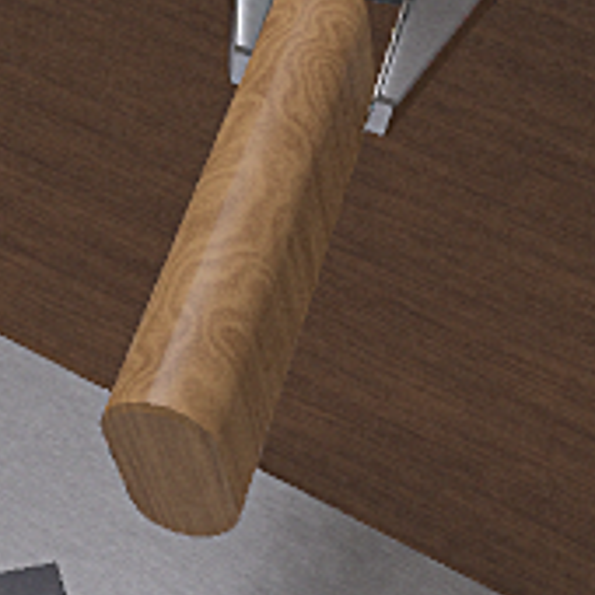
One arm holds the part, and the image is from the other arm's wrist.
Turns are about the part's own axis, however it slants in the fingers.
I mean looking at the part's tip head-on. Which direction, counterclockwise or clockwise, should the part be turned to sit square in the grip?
clockwise
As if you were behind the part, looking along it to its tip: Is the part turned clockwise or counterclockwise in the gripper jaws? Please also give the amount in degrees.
clockwise, 20 degrees
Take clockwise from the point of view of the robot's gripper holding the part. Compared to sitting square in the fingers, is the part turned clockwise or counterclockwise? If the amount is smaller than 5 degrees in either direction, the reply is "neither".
clockwise
